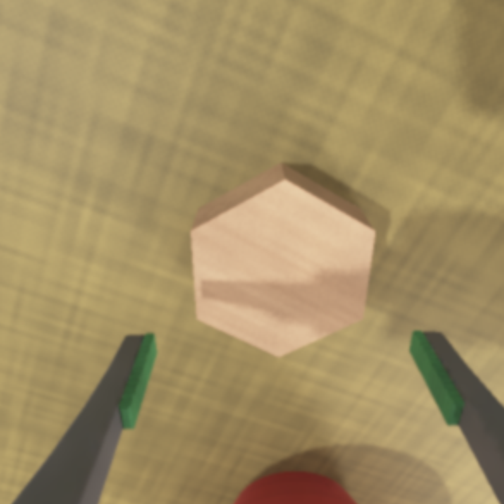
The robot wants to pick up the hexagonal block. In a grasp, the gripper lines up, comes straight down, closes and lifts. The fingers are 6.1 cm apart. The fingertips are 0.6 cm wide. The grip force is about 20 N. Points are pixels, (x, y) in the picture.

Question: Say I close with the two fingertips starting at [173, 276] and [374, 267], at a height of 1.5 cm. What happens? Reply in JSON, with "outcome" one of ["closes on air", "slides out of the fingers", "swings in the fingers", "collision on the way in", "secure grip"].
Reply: {"outcome": "secure grip"}
